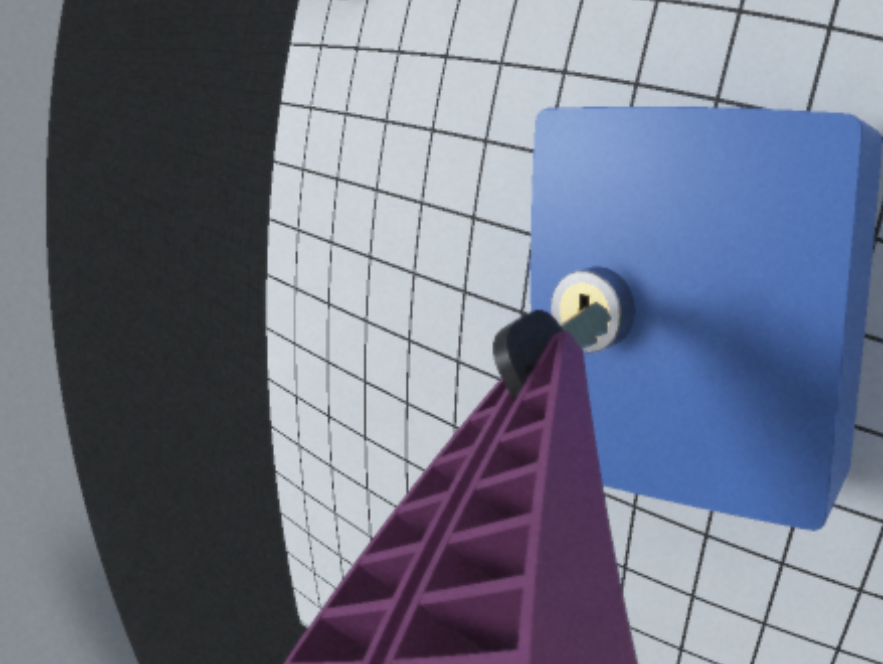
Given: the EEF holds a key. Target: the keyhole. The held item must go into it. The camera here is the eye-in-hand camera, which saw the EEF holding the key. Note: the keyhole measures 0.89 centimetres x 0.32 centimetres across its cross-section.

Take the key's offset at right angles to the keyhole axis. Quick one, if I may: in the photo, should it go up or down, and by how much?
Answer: Up, 2.5 mm

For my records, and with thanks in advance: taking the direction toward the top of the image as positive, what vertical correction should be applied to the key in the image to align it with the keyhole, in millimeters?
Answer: +2.5 mm

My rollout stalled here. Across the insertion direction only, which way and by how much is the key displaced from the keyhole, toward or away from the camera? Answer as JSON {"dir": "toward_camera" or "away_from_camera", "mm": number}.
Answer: {"dir": "toward_camera", "mm": 7.5}

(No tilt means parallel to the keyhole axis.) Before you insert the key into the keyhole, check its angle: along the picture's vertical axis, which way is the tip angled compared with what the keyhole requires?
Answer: Up

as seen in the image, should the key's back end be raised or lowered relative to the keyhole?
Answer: it should be raised.

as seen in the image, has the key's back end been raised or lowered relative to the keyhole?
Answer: it's been lowered.

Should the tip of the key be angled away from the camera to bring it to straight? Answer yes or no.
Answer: no

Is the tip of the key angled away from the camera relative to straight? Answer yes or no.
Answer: yes

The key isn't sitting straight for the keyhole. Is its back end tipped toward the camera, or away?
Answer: Toward

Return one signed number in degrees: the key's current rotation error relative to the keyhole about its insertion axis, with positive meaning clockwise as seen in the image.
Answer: -26

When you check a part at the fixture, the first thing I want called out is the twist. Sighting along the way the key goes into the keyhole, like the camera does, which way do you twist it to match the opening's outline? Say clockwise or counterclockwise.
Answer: clockwise
